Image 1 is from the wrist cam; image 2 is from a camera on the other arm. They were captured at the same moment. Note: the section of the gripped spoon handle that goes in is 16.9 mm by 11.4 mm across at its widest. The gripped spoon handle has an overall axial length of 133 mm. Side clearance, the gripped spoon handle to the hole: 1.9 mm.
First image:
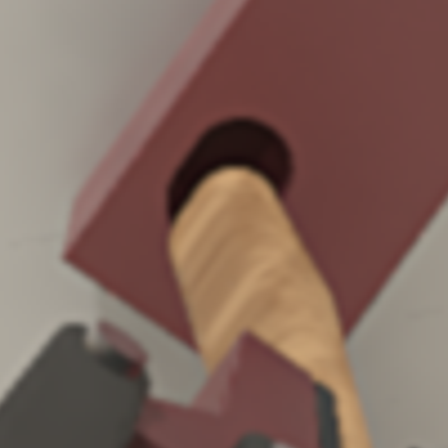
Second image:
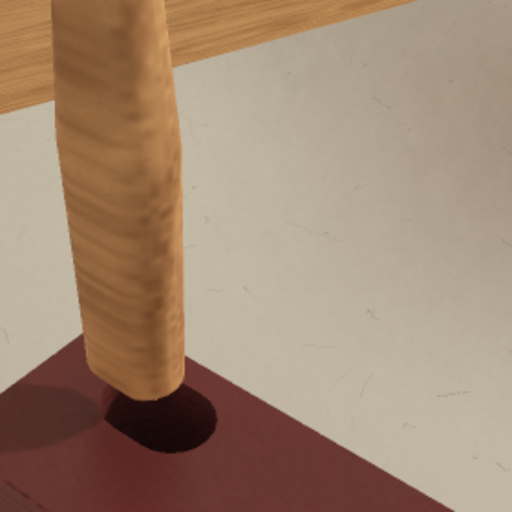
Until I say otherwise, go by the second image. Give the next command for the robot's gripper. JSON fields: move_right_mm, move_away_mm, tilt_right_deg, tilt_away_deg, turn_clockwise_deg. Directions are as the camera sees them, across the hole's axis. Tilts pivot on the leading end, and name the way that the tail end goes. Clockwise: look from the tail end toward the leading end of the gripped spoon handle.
{"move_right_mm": 3.4, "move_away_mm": -1.9, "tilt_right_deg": 2, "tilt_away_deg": 5, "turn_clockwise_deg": 0}
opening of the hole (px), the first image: (229, 185)
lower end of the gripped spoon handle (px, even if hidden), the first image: (219, 219)
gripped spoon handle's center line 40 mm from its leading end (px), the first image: (261, 317)
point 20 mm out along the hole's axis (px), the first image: (236, 220)
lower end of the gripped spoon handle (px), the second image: (136, 380)
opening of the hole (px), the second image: (157, 410)
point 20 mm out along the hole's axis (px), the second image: (158, 317)
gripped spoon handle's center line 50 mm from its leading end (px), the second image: (115, 107)
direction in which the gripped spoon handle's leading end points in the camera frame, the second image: [0.02, 0.60, 0.80]
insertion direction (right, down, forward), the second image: [-0.02, 0.67, 0.74]
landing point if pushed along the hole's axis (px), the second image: (137, 401)
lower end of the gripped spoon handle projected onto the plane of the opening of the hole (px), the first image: (218, 210)
